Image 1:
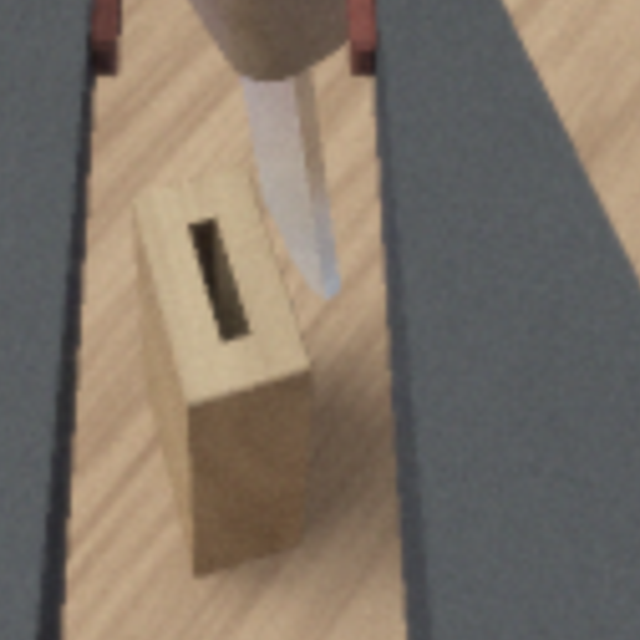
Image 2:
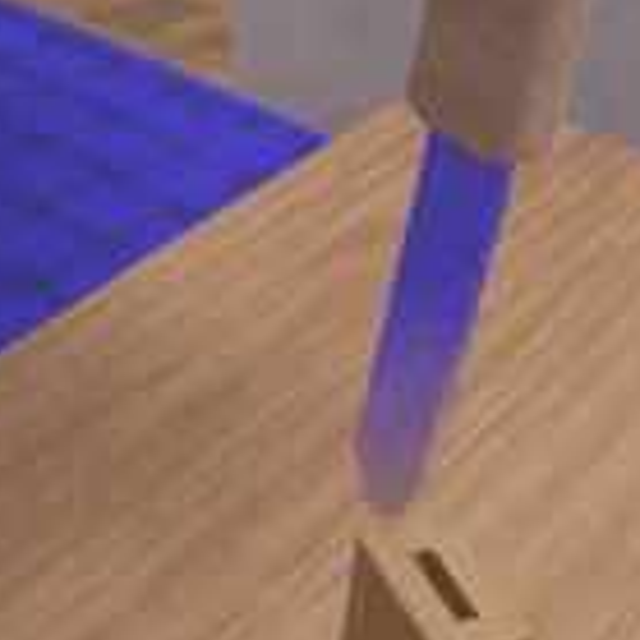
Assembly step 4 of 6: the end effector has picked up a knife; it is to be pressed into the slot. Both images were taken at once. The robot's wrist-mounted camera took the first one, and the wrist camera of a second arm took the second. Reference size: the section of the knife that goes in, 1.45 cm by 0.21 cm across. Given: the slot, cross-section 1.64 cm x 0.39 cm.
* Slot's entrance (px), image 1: (218, 278)
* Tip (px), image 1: (306, 273)
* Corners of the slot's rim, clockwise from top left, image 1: (186, 224), (215, 216), (251, 334), (221, 343)
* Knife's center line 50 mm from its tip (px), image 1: (270, 53)
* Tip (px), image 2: (378, 509)
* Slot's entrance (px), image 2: (444, 584)
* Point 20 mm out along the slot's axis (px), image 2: (465, 476)
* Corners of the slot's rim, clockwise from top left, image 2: (409, 552), (433, 548), (480, 617), (456, 622)
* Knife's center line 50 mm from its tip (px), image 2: (457, 204)
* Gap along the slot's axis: 10.4 mm
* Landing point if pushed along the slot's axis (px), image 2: (369, 563)
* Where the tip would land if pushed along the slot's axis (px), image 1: (303, 313)

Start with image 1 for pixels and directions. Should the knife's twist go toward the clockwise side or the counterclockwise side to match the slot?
clockwise

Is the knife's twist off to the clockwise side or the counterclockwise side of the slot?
counterclockwise

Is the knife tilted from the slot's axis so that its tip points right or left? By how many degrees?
Right, 5.8°

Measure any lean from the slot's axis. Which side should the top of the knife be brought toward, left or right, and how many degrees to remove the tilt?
Right, 5.8°

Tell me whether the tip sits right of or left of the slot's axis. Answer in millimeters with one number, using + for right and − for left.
+10.9

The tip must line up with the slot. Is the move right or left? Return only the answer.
Left

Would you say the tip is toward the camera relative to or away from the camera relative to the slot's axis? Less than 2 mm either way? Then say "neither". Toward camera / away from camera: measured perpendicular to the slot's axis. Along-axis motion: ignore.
Toward
